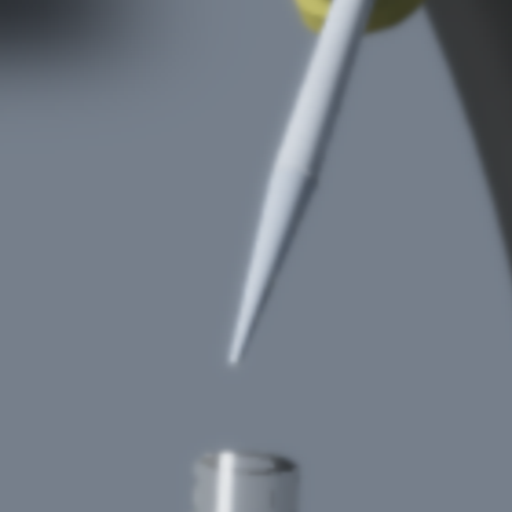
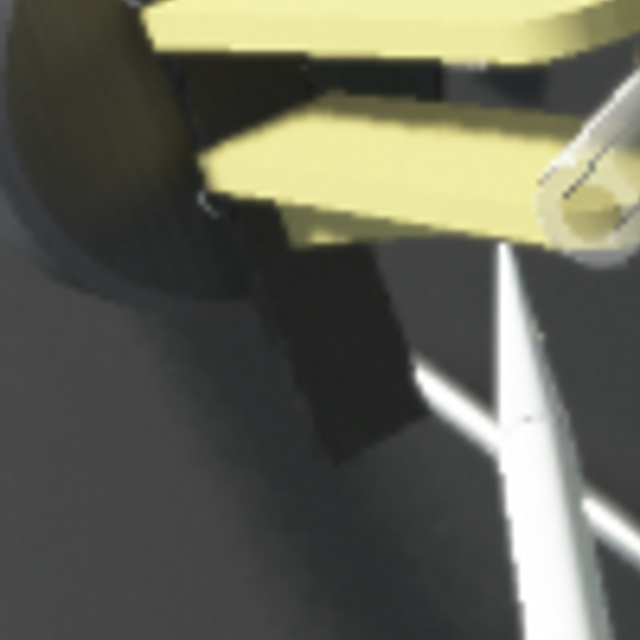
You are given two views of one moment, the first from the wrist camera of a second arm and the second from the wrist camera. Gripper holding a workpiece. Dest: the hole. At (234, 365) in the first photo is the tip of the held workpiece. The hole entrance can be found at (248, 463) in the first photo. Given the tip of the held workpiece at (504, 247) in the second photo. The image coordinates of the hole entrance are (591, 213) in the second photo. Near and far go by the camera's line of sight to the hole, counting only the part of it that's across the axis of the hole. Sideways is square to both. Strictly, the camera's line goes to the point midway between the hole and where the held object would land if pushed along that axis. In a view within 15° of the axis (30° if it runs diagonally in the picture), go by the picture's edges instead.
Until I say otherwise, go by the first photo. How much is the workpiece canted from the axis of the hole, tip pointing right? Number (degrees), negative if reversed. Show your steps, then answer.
Tip at (234, 365)
50 mm back along its center line: (315, 117)
If it were straight, that would be at (256, 2)
The difference has a component of 67.5 px right
At about 7.44 px/mm, that's 67.5 / 7.44 = 9.1 mm
Its tail end leans asin(9.1 / 50) = 10° that way, so its tip points left
Answer: -10
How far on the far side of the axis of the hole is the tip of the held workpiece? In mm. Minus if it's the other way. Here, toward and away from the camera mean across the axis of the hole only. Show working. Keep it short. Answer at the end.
The first photo: tip at (234, 365), hole at (248, 463)
The second photo: tip at (504, 247), hole at (591, 213)
Let g be the gap along the axis, d the offset away from the first photo's camera, and s the offset to the right in the first photo
s ≈ -2.3 mm
In the first photo it looks 11.3 mm out along the axis: 0.97 g - 0.24 d = 11.3
In the second photo it looks -4.3 mm across the axis (right is positive): 0.56 d + 0.83 s = -4.3
Solving: g = 10.6 mm, d = -4.3 mm
Answer: -4.3
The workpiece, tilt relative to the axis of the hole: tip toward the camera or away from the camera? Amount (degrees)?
Toward, 25°
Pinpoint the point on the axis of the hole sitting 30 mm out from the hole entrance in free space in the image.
(261, 228)
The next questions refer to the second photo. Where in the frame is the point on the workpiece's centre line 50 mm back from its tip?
(557, 561)
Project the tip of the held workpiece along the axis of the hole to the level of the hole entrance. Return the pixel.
(545, 200)
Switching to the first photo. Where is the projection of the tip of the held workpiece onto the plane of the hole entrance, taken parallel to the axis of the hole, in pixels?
(228, 453)
